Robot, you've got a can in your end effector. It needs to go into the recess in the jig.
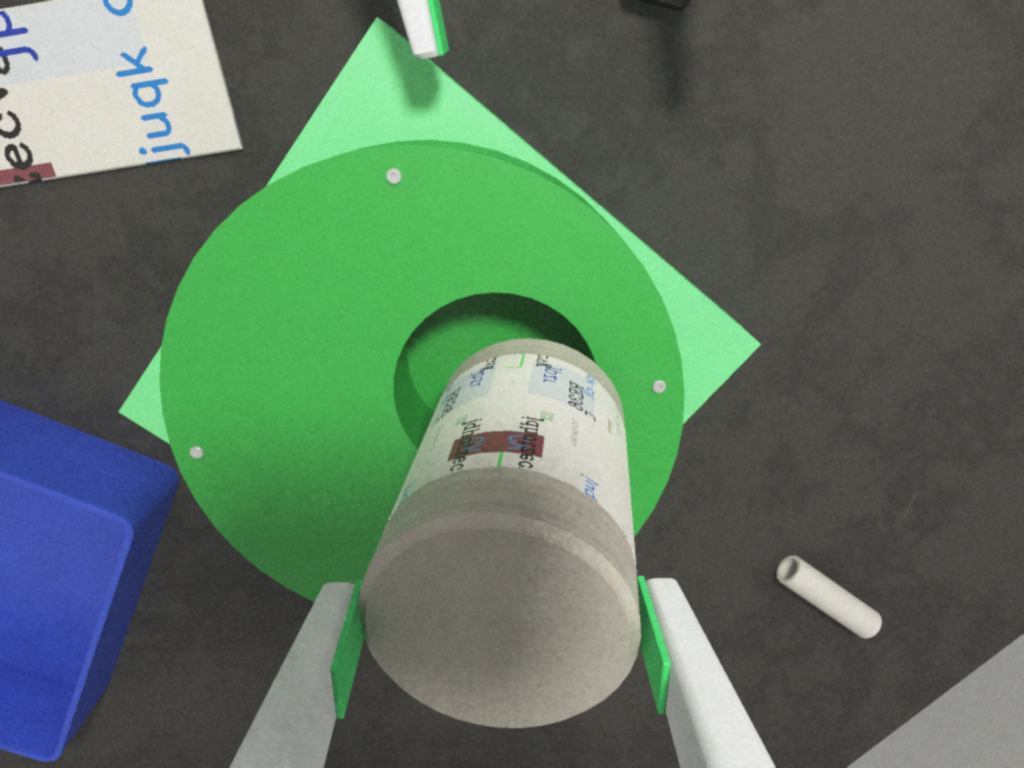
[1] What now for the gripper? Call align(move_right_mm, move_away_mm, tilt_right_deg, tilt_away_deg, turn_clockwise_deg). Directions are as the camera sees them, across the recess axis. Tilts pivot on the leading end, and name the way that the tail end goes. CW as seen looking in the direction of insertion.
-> align(-10.1, -5.8, 7, -5, 0)
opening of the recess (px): (496, 393)
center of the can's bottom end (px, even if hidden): (531, 421)
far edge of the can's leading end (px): (532, 491)
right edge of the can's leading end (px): (616, 423)
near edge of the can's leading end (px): (529, 342)
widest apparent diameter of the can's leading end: 170 px
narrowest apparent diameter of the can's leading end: 148 px
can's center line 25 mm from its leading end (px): (523, 467)
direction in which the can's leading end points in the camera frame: [0.10, -0.44, 0.89]
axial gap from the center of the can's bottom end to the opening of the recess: 8.5 mm
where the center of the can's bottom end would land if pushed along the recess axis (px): (530, 409)
